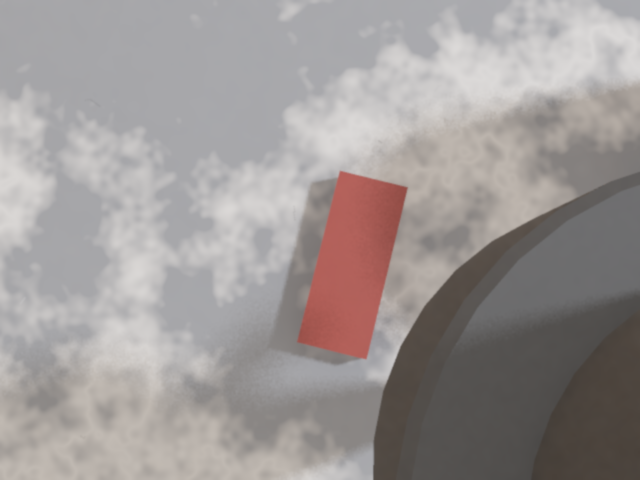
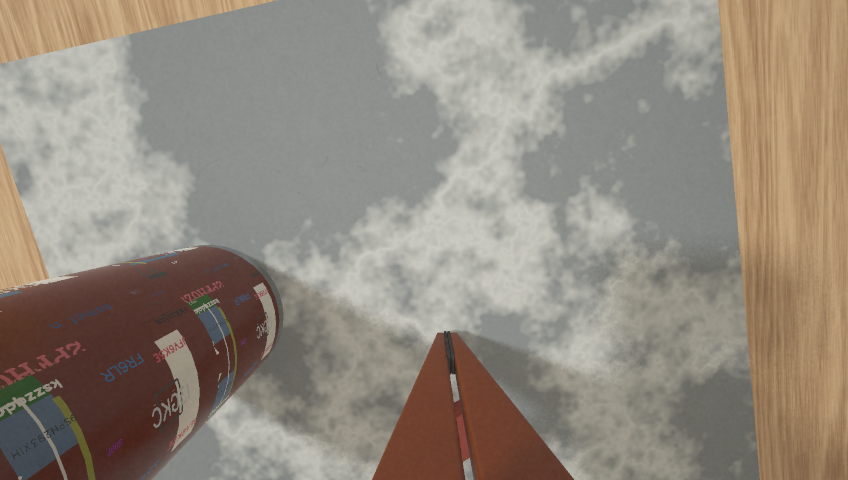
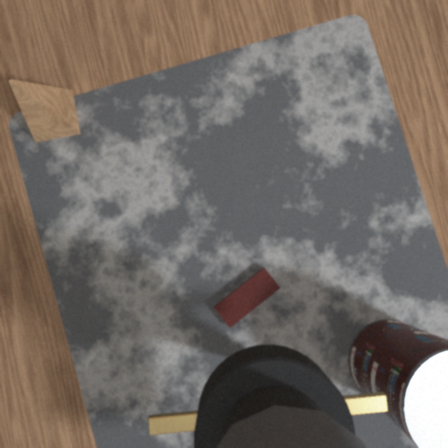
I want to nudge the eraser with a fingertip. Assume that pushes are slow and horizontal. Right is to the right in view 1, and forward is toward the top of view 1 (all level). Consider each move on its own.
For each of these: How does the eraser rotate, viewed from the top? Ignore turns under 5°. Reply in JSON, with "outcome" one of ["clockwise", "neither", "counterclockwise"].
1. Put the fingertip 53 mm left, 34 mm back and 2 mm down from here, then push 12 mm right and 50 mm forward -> {"outcome": "neither"}
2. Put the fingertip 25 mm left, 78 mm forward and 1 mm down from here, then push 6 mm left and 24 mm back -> {"outcome": "neither"}
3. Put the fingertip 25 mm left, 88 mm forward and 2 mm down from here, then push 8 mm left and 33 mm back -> {"outcome": "neither"}
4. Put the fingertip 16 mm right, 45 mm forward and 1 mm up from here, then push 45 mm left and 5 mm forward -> {"outcome": "counterclockwise"}
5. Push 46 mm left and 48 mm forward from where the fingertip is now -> {"outcome": "clockwise"}
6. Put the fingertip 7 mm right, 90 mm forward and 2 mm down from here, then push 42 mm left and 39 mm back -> {"outcome": "counterclockwise"}
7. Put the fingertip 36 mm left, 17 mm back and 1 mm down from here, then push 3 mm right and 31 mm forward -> {"outcome": "neither"}
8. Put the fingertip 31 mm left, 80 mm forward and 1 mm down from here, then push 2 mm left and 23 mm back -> {"outcome": "neither"}
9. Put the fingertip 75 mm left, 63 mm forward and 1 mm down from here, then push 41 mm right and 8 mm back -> {"outcome": "clockwise"}
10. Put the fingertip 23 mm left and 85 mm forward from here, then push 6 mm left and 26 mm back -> {"outcome": "neither"}
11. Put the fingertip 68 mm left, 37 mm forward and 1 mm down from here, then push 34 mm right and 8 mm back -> {"outcome": "counterclockwise"}
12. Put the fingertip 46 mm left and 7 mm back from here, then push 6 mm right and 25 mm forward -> {"outcome": "neither"}
